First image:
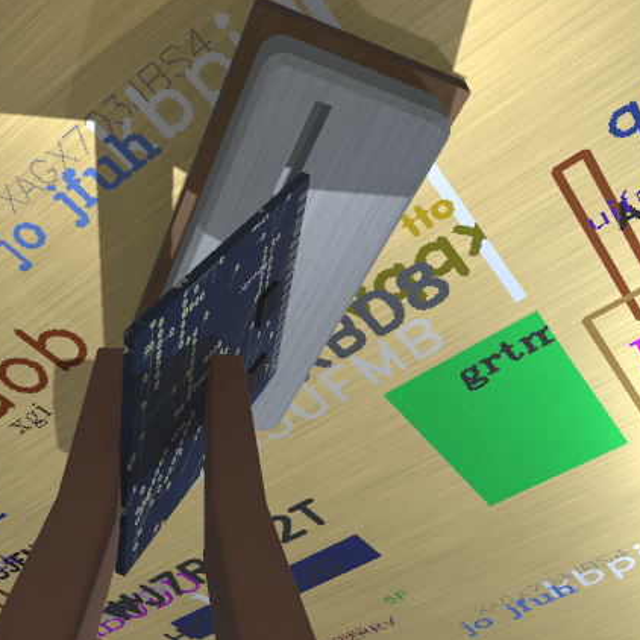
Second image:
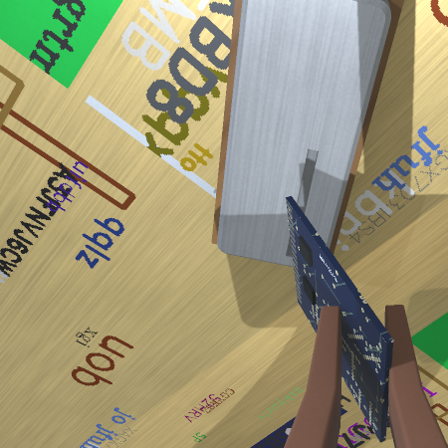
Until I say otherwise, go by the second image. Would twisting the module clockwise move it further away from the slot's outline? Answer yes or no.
No

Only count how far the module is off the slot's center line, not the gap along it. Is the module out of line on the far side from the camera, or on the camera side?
On the camera side, 0.7 mm.

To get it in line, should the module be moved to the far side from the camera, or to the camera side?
To the far side from the camera, 0.7 mm.

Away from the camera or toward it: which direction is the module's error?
Toward the camera.

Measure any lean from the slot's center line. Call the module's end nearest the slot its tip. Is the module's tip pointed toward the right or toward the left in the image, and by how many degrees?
Toward the left, 27°

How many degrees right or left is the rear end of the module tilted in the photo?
27° right.
